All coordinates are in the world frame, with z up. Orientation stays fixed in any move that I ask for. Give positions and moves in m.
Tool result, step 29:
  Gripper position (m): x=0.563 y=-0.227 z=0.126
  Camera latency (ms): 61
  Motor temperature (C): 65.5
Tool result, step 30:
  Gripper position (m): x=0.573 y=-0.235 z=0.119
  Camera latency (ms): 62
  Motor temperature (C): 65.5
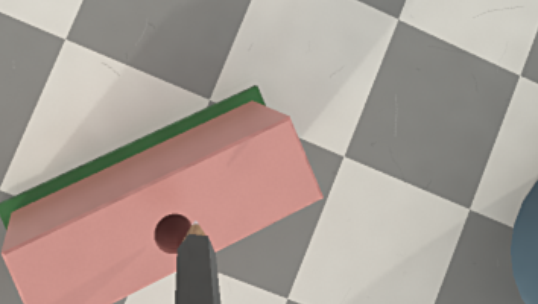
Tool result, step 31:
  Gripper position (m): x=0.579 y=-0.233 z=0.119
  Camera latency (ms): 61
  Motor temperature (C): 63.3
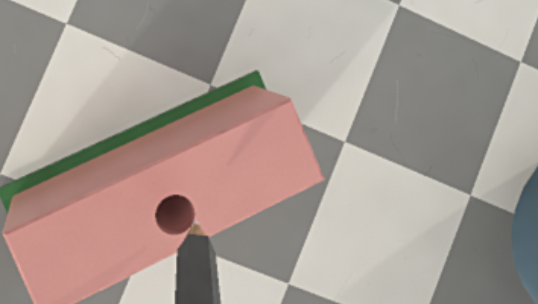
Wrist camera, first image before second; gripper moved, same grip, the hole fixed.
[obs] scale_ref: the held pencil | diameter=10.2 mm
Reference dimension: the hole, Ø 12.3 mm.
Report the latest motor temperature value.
63.3 C
